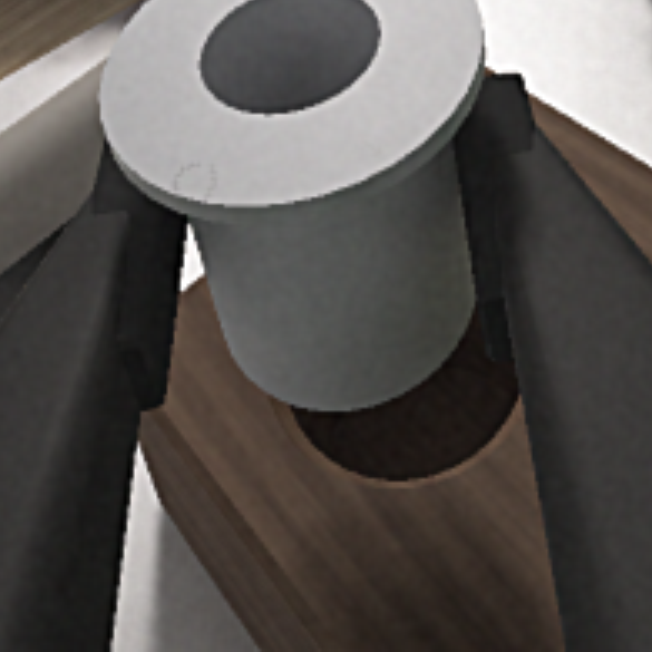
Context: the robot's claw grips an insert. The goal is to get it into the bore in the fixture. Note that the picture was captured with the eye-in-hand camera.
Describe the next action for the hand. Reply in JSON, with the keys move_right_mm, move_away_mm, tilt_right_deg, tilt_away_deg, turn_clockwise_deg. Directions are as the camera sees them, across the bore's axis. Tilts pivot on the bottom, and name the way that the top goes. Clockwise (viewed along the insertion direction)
{"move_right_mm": 4.1, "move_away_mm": 7.4, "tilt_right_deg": 0, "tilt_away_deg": 0, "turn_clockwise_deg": 0}
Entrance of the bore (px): x=400, y=339
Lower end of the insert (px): x=347, y=280
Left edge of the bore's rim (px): x=281, y=374
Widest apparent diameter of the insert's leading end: 264 px
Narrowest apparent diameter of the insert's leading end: 226 px
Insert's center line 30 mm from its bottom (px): x=290, y=48
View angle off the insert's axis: 40.5 degrees
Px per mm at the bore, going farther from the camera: 8.1
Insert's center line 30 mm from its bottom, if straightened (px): x=290, y=48
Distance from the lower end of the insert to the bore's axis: 8.4 mm
